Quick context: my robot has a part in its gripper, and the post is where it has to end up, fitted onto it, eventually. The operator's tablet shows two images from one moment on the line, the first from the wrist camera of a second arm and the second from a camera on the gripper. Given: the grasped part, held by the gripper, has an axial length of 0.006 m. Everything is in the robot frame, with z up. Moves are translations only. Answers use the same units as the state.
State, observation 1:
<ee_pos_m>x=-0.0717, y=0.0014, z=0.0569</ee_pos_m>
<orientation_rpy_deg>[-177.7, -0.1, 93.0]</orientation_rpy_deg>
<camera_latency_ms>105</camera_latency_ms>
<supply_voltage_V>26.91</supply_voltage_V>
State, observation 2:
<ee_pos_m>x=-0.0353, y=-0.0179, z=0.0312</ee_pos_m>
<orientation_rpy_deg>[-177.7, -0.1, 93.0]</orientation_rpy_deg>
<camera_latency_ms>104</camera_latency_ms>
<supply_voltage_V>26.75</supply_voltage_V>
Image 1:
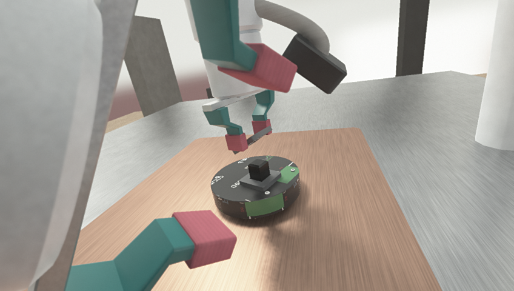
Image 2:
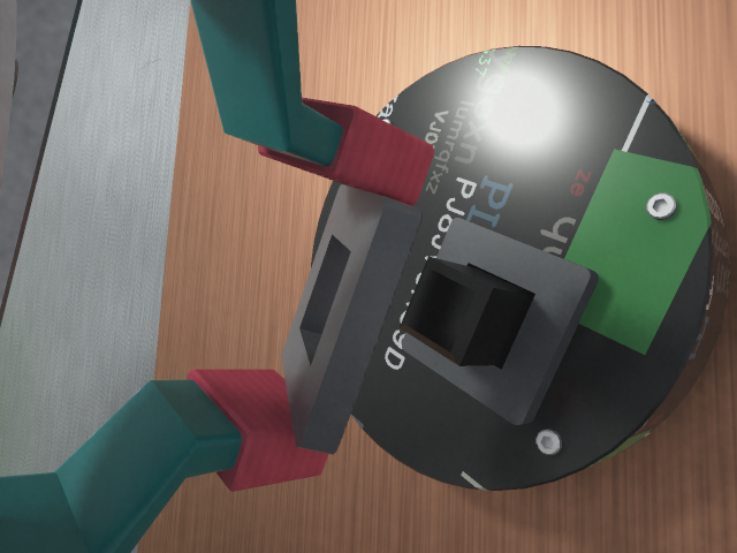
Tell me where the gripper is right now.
x=-0.0353, y=-0.0179, z=0.0312

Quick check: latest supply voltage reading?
26.75 V

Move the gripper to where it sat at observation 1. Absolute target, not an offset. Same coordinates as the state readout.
x=-0.0717, y=0.0014, z=0.0569

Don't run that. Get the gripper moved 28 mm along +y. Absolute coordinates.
x=-0.0353, y=0.0101, z=0.0312
